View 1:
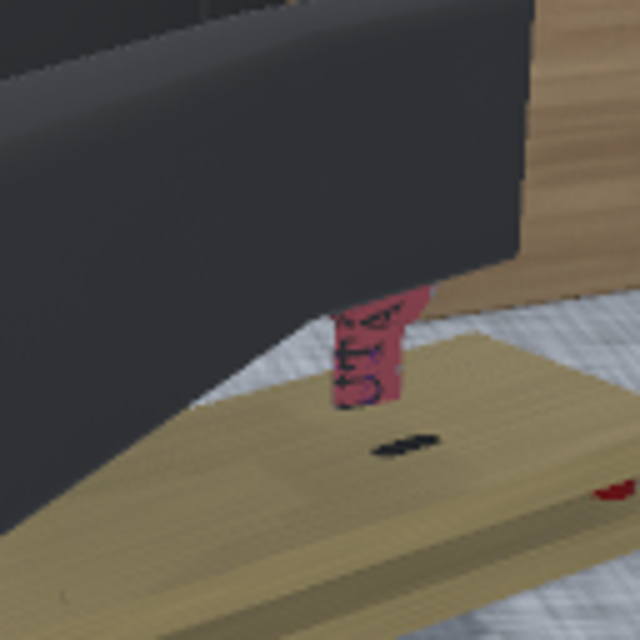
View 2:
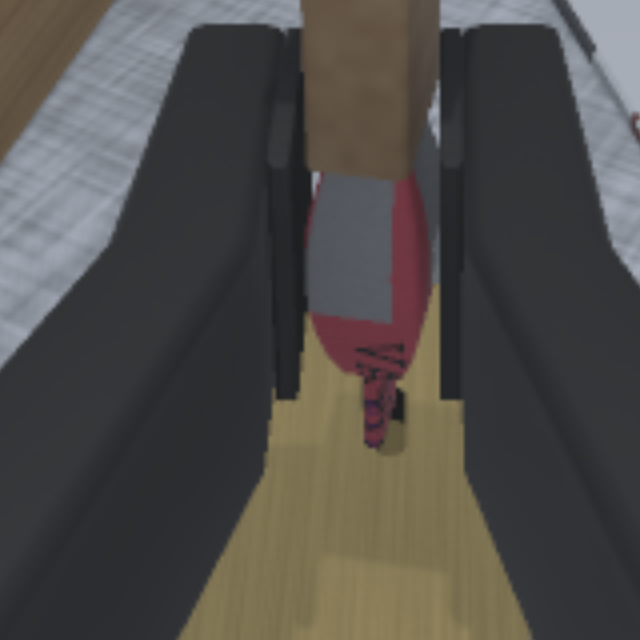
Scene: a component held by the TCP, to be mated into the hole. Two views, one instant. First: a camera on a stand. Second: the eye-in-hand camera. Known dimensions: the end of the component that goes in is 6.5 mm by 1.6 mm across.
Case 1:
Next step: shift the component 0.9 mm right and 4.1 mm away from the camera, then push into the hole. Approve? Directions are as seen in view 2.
No. Turn the component 10° counterclockwise, as seen from its upper end. Then make that move, and push it straight in.

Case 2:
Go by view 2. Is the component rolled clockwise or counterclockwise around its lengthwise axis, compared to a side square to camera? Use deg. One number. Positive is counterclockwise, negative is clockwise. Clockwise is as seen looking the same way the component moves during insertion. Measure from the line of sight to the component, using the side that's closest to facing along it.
-13

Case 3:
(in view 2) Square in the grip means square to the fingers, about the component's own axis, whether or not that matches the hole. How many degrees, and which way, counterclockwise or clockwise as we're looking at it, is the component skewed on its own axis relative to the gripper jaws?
10 degrees clockwise
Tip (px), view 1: [366, 402]
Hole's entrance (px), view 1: [406, 445]
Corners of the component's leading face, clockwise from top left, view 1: [328, 405], [393, 393], [404, 399], [339, 411]
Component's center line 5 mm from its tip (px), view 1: [368, 343]
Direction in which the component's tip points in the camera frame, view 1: [-0.06, 0.87, 0.50]
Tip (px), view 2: [380, 418]
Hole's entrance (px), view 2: [391, 421]
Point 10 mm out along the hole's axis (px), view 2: [389, 325]
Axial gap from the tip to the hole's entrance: 4.5 mm
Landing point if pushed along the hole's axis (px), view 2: [381, 461]
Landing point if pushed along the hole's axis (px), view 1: [364, 453]
